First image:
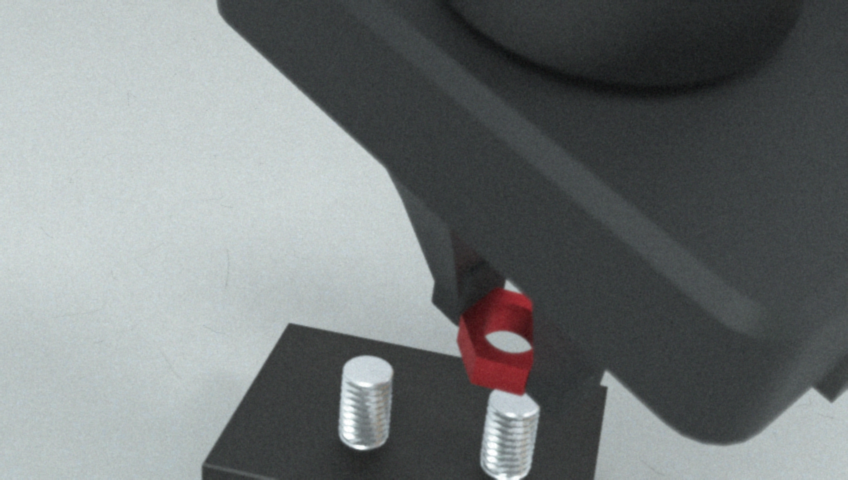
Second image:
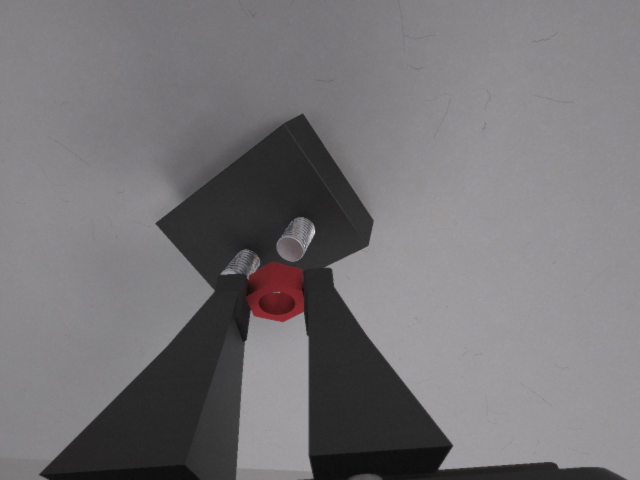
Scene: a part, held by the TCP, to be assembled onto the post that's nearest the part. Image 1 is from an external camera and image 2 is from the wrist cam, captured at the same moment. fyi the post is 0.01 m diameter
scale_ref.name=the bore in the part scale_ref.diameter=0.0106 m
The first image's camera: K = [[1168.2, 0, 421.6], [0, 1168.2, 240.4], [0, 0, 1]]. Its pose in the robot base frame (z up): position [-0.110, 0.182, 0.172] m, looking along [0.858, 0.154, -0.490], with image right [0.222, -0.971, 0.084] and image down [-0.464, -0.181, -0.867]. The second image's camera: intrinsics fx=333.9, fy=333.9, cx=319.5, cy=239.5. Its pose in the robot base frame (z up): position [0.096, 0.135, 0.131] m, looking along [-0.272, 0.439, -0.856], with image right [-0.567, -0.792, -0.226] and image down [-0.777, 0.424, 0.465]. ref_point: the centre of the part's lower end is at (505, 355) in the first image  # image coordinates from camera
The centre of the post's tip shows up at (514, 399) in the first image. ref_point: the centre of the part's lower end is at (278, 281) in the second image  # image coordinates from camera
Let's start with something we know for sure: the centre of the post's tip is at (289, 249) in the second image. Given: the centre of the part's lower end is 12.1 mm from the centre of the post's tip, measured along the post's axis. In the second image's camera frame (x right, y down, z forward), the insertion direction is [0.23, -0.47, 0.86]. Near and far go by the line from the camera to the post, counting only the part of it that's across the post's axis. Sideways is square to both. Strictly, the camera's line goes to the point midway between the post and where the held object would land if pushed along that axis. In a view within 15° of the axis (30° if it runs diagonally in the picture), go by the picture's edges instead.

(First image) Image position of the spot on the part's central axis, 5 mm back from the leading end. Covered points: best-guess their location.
(509, 339)
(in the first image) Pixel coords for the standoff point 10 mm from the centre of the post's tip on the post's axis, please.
(521, 356)
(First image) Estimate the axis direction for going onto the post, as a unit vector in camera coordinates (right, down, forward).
[-0.08, 0.87, 0.49]
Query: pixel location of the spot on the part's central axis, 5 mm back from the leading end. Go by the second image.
(277, 294)
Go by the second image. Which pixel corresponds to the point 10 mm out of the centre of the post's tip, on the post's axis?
(279, 265)
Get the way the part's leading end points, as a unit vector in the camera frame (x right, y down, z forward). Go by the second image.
[-0.05, -0.66, 0.75]
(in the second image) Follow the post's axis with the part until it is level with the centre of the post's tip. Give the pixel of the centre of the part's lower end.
(290, 261)
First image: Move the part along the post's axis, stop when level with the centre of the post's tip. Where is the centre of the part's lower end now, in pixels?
(497, 408)
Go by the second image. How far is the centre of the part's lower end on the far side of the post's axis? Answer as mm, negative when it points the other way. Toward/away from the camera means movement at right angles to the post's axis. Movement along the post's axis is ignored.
4.1
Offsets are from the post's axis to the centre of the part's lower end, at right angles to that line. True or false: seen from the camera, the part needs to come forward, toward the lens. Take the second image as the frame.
True
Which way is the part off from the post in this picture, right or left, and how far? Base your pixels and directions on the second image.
Right, 2.2 mm
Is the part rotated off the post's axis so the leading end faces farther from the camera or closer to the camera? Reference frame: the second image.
closer
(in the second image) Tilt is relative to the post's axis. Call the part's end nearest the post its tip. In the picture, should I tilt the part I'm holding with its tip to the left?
No
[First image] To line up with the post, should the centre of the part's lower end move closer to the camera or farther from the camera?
farther
